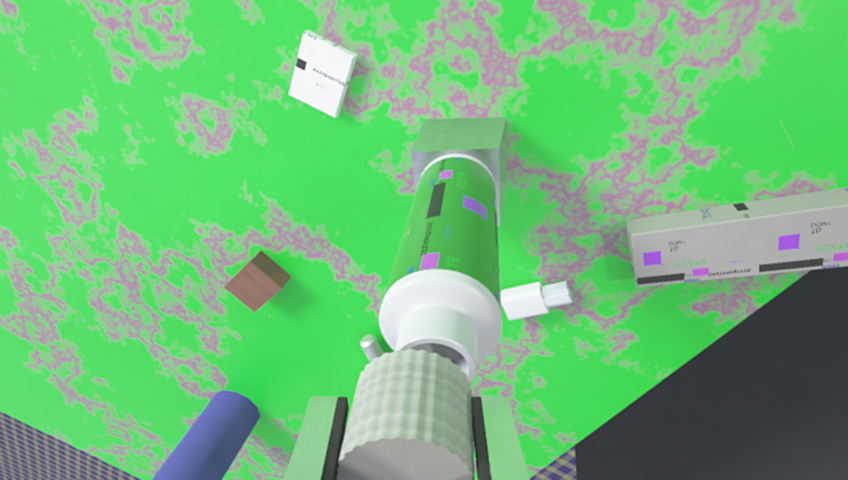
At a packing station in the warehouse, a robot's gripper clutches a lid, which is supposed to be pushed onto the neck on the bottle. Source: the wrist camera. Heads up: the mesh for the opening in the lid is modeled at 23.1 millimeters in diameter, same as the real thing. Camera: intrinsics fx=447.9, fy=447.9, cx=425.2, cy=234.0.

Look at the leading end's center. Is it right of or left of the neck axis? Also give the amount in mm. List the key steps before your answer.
Leading end at [414, 391], neck at [434, 368]
Gap along the axis ≈ 8.6 mm
Pushed straight on, it lands at [419, 363]
Its miss has a component of 15.6 px left
Scale that way ≈ 3.94 px/mm
Offset = 15.6 / 3.94 = 4.0 mm
=> left, 4.0 mm
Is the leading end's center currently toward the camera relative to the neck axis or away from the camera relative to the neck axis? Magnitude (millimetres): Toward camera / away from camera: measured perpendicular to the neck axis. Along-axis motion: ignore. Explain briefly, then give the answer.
Leading end at [414, 391], neck at [434, 368]
Gap along the axis ≈ 8.6 mm
Pushed straight on, it lands at [419, 363]
Its miss has a component of 2.5 px toward the camera
Scale that way ≈ 2.76 px/mm
Offset = 2.5 / 2.76 = 0.9 mm
=> toward, 0.9 mm
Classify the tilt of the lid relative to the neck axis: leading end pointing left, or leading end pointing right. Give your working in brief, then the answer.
Leading end at [414, 391]
20 mm back along its center line: [405, 472]
If it were straight, that would be at [401, 472]
The difference has a component of 4.5 px right
At about 5.03 px/mm, that's 4.5 / 5.03 = 0.9 mm
Its back end leans asin(0.9 / 20) = 3° that way, so its leading end points left
=> left
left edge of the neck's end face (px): [394, 362]
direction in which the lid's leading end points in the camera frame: [0.07, -0.50, 0.86]
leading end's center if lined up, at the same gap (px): [430, 396]
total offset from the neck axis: 4.0 mm
